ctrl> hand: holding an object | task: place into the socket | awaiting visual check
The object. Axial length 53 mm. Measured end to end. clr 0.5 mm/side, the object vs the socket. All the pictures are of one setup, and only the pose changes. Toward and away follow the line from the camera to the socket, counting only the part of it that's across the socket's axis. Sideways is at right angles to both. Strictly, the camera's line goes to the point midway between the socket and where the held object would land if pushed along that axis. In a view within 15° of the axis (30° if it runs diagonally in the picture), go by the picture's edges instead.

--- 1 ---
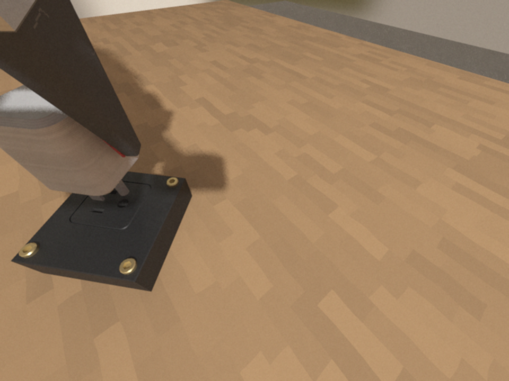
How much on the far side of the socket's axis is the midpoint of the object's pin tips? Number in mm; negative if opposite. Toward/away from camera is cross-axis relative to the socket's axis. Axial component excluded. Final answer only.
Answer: 3

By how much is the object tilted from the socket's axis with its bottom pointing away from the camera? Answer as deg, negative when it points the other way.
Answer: -1

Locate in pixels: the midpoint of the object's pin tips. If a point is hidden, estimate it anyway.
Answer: (115, 191)

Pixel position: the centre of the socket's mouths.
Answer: (112, 201)

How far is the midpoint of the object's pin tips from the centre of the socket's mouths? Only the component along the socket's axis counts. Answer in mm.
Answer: 3 mm

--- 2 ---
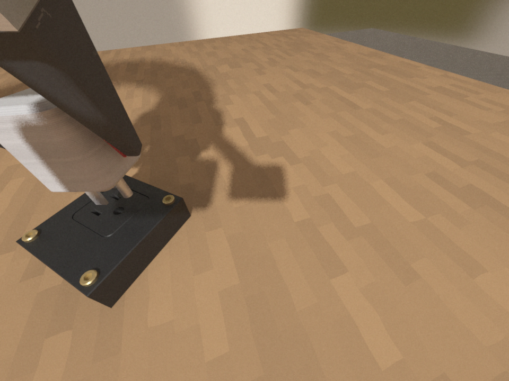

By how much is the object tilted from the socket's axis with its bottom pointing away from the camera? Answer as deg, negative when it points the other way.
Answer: -5

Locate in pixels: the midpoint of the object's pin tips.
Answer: (118, 195)

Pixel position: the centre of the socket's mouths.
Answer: (111, 207)

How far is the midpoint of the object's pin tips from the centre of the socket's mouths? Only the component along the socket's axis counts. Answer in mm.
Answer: 10 mm
